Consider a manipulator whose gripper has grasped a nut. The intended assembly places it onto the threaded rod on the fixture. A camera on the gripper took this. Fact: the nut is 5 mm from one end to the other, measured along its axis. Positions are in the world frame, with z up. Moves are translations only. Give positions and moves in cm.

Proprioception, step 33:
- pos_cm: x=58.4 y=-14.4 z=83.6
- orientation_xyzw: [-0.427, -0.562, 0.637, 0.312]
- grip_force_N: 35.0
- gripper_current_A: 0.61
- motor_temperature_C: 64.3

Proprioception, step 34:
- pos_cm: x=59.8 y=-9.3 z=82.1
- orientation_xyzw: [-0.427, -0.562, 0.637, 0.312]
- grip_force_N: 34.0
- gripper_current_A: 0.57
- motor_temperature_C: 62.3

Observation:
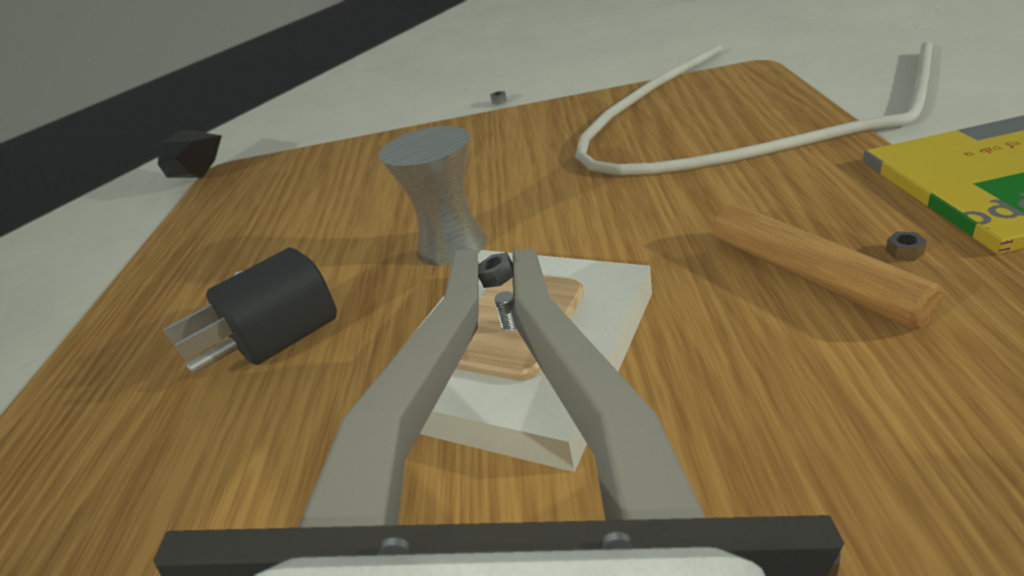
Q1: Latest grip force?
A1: 34.0 N
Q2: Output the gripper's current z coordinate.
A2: 82.1
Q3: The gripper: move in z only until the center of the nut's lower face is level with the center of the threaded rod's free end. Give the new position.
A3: x=59.8 y=-9.3 z=81.4
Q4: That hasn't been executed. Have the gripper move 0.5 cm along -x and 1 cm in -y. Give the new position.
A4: x=59.3 y=-10.3 z=82.1
